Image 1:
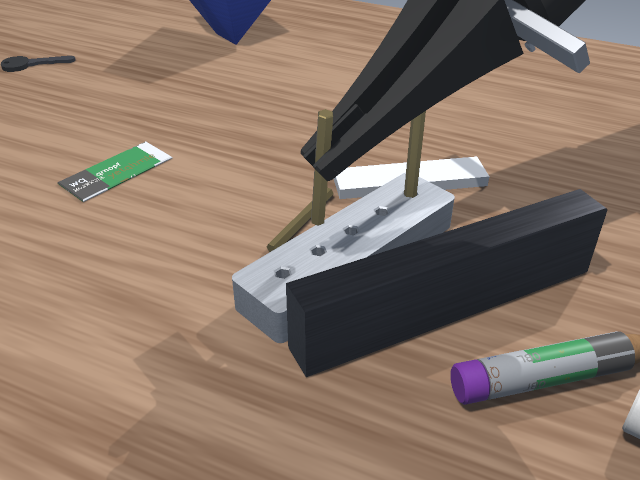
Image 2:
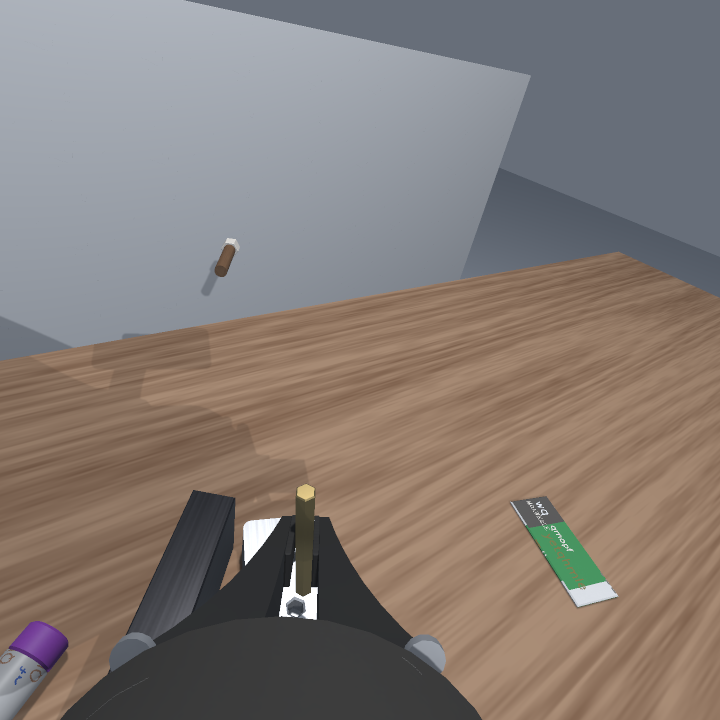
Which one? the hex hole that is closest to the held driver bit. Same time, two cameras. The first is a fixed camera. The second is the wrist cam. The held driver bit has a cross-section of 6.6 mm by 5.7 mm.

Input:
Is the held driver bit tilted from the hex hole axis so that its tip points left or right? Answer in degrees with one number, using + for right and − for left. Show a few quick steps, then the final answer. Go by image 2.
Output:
Tip at (303, 588)
50 mm back along its center line: (305, 505)
If it were straight, that would be at (321, 506)
The difference has a component of 16.2 px left
At about 3.28 px/mm, that's 16.2 / 3.28 = 4.9 mm
Its tail end leans asin(4.9 / 50) = 6° that way, so its tip points right
So: +6

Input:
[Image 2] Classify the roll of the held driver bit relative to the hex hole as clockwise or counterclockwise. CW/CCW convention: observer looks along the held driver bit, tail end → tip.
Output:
Clockwise

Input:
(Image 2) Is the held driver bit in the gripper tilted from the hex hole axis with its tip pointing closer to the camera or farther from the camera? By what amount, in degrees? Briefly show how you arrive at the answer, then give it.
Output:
If it were straight, the held driver bit would be seen about 27° from end-on
It's seen about 27° from end-on
Its tail end leans 27 - 27 = 0°
So: 0°
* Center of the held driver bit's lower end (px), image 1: (317, 221)
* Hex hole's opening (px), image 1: (318, 250)
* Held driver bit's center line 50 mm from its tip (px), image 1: (324, 127)
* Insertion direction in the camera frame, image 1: [0.00, 0.78, 0.63]
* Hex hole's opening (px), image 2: (295, 607)
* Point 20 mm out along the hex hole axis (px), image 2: (301, 581)
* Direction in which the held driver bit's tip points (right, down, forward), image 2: [-0.08, 0.80, 0.60]
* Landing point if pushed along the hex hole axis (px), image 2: (298, 608)
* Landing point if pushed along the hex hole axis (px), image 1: (317, 248)
